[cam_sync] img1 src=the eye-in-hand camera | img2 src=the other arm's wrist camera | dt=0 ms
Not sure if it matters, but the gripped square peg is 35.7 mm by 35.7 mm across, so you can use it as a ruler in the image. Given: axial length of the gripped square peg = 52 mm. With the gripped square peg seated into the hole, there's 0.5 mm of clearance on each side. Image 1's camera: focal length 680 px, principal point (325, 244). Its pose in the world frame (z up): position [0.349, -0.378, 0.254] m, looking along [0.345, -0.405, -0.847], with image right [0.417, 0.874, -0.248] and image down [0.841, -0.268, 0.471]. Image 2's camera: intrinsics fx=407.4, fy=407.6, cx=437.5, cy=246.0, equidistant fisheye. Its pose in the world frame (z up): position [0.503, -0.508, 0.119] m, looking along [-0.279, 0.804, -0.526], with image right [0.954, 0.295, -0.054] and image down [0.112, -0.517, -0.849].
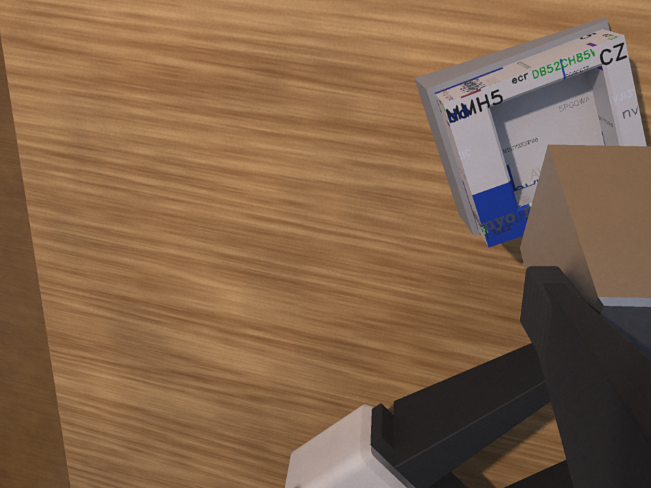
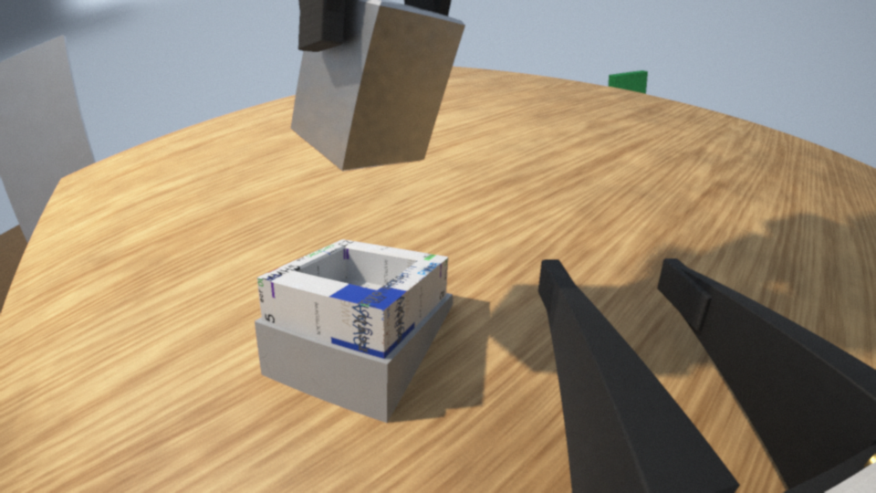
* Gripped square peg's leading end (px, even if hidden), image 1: (599, 198)
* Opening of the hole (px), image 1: (559, 140)
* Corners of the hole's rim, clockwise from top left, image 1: (490, 107), (603, 65), (626, 170), (519, 208)
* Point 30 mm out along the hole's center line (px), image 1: (593, 166)
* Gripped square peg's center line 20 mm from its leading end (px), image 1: (620, 251)
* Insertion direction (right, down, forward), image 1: [-0.01, -0.39, 0.92]
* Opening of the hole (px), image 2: (358, 264)
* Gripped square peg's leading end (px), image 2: (355, 146)
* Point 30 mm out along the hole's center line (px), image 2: (357, 189)
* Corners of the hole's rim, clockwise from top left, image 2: (293, 269), (345, 245), (418, 258), (375, 288)
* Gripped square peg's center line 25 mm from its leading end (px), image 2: (370, 79)
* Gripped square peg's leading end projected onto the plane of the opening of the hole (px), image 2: (355, 268)
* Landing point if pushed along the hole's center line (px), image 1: (545, 150)

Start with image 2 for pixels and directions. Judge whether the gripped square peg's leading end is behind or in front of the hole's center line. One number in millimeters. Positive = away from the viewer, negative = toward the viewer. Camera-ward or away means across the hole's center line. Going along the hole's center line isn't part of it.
-5.3

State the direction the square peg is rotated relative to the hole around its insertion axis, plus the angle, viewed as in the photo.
clockwise, 21°

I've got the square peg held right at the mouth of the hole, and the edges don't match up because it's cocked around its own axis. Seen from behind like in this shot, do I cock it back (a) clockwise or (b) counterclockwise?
b

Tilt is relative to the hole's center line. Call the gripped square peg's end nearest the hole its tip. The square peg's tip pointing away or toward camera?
away

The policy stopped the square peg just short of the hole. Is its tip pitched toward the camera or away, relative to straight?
Its tip is pitched away from the camera.

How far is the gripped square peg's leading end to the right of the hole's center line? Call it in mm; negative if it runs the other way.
-1.0

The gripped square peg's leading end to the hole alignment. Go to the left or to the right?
Right
